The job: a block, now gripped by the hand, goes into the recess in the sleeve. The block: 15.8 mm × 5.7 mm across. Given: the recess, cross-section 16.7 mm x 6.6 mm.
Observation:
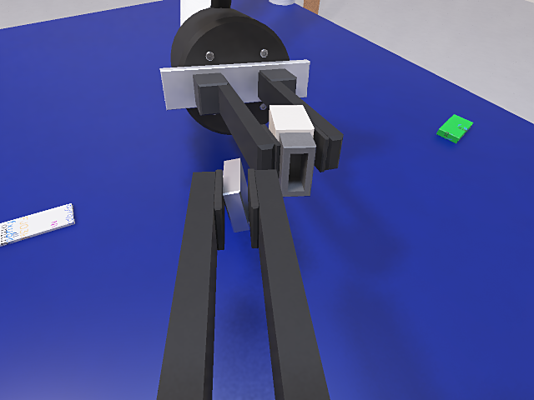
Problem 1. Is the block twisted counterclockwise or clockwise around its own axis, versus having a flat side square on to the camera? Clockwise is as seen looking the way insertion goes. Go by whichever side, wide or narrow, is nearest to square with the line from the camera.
counterclockwise

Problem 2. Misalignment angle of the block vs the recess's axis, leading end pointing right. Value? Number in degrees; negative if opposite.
1

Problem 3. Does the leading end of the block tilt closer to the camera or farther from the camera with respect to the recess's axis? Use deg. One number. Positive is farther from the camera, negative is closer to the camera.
1

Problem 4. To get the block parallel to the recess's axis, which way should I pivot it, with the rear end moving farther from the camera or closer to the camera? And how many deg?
farther, 1 deg

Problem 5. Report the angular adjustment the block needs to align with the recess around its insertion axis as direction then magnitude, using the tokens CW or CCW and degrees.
CW 11

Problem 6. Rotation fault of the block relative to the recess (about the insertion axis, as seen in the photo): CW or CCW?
CCW

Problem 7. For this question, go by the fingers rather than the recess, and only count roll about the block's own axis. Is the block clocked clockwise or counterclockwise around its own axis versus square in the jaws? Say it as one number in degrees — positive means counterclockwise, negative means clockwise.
11

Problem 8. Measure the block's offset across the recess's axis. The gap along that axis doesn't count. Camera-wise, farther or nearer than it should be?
Nearer

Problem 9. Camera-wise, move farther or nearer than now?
Farther

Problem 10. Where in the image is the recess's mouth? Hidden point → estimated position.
(297, 173)

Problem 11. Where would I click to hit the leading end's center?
(237, 177)

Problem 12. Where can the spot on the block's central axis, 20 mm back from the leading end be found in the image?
(236, 211)

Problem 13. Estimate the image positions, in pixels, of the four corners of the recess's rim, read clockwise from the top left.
(290, 153), (308, 153), (304, 191), (287, 191)

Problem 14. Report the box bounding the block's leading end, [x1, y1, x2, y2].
[225, 158, 248, 195]

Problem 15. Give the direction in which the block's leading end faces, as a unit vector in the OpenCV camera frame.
[-0.06, -0.57, 0.82]

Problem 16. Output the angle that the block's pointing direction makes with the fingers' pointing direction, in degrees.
2 deg

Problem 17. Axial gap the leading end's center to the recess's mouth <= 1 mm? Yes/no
no

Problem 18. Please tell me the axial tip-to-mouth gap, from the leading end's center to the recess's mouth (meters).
0.0032 m

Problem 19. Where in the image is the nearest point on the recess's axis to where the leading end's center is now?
(299, 177)

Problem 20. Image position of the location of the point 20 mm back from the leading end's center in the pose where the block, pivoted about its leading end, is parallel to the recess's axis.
(238, 212)

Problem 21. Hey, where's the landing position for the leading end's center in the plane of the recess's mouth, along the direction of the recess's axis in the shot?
(237, 173)

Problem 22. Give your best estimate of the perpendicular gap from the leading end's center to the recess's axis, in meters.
0.0226 m
